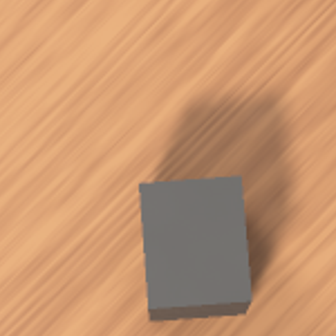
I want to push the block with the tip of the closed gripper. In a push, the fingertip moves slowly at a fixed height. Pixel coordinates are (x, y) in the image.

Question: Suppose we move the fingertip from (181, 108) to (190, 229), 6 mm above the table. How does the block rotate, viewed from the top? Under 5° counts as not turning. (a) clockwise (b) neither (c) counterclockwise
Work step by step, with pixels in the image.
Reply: In the image, it goes mostly down.
The center of mass is at (193, 251).
The push's line passes through the center of mass.
Pushing down, through the center of mass, slides it with almost no turn.
Answer: b
